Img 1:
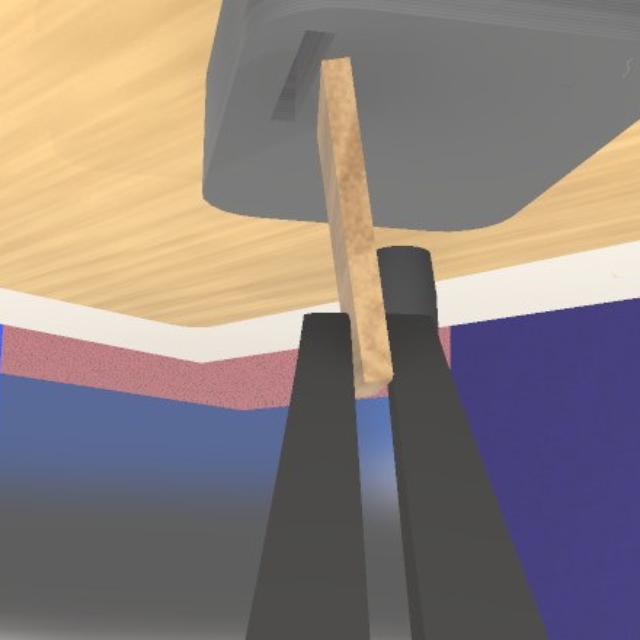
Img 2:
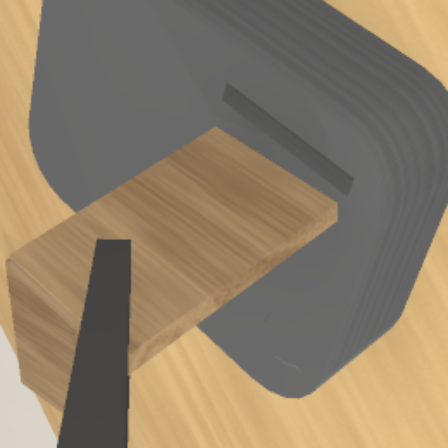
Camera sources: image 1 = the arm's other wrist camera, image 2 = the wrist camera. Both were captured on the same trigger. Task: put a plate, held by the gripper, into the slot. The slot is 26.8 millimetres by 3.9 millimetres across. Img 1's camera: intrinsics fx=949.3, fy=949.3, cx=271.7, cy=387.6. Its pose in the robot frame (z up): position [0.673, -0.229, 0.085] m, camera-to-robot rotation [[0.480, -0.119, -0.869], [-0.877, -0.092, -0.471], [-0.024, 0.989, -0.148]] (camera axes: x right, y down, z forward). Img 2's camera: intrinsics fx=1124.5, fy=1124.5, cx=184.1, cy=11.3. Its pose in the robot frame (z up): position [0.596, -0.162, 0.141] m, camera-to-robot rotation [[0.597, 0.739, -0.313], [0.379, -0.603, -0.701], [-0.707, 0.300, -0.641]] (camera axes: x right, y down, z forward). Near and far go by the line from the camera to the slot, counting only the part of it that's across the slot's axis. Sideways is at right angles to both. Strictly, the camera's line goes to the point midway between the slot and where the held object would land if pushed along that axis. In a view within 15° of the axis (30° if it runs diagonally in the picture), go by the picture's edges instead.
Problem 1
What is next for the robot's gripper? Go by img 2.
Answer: Tilt the plate's rear end 3 deg toward the top of the picture and 9 deg nearer to the camera, pivoting on its tip. Roll it 11 deg clockwise, as seen from its rear end. Move the plate 0.0036 m toward the top of the picture and 0.0026 m nearer to the camera. Then slide it straight in.
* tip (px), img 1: (331, 98)
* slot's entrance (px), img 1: (299, 80)
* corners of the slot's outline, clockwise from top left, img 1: (306, 30), (335, 33), (294, 121), (270, 119)
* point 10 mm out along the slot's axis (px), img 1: (298, 148)
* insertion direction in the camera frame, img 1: [0.02, -0.99, 0.15]
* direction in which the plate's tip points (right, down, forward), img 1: [-0.13, -0.99, 0.08]
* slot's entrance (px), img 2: (285, 137)
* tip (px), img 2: (274, 170)
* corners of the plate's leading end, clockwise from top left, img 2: (216, 125), (338, 202), (338, 220), (218, 142)
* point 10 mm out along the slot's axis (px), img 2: (241, 162)
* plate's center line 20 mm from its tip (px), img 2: (177, 236)
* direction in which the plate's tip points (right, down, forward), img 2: [0.75, -0.40, 0.52]
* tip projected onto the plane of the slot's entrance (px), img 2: (287, 163)
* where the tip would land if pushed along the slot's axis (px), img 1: (331, 78)
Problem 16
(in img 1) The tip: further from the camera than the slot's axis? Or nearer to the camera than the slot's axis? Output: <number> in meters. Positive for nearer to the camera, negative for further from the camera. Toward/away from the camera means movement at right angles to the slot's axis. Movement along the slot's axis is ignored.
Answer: 0.0008
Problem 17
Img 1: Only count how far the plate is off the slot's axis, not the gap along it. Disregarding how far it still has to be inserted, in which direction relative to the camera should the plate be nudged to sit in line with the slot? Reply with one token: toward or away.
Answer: away
